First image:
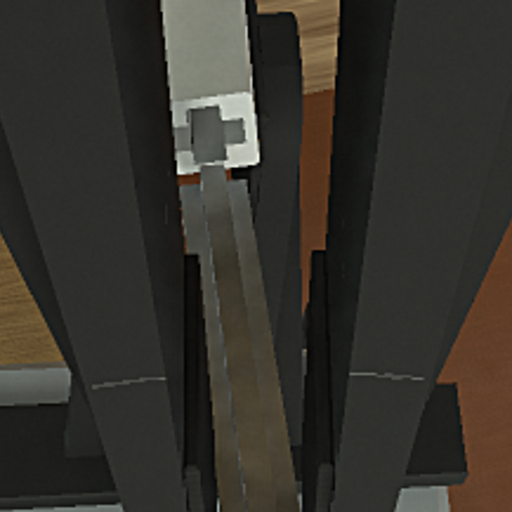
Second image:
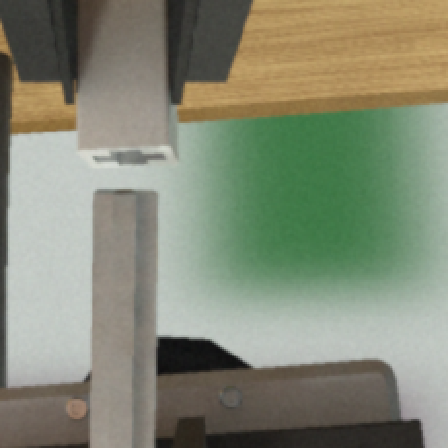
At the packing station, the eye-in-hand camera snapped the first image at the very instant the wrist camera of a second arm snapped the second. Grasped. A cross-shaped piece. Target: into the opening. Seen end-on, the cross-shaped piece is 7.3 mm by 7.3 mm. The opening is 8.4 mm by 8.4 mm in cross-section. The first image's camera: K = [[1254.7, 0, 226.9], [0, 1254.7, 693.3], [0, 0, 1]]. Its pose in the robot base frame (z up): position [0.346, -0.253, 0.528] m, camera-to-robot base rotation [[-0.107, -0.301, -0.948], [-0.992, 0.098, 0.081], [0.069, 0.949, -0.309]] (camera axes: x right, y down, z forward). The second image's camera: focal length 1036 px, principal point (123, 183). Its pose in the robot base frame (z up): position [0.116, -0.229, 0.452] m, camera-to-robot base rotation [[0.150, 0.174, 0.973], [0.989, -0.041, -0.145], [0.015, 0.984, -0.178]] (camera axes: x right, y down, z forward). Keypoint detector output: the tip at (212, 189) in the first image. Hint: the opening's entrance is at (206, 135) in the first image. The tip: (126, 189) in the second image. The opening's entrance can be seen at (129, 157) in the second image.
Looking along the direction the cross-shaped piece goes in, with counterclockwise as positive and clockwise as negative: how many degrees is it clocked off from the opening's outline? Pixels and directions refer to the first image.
-5.0°
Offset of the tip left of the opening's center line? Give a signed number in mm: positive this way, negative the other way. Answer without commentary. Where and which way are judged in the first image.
0
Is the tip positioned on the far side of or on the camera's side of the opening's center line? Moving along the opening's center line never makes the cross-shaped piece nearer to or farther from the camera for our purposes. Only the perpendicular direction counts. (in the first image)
far side
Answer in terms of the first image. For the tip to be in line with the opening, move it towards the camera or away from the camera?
towards
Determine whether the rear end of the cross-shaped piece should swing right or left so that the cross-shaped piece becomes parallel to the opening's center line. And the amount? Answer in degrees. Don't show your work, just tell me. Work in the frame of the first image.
left, 2.6°
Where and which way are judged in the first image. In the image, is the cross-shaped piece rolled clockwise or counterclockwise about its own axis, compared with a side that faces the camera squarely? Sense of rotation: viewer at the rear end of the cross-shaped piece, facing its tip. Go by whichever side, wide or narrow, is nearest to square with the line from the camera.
clockwise
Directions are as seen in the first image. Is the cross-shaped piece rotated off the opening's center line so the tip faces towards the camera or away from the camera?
away
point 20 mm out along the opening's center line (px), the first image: (219, 291)
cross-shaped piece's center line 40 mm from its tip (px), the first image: (254, 477)
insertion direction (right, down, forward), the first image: [-0.07, -0.95, 0.31]
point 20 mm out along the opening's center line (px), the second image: (132, 328)
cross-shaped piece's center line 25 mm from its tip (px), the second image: (122, 408)
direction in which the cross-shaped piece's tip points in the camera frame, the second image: [0.02, -1.00, 0.00]
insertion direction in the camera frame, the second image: [-0.02, -0.98, 0.18]
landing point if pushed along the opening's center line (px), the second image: (125, 152)
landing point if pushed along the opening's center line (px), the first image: (210, 157)
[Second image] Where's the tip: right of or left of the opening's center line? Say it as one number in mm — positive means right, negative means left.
0
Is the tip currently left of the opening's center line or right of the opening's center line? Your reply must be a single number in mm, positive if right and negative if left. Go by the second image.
0
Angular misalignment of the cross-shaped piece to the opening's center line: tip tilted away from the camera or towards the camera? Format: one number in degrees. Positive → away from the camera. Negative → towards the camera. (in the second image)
-10.3
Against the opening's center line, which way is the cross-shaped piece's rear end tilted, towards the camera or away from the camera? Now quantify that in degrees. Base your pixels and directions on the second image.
away, 10.3°
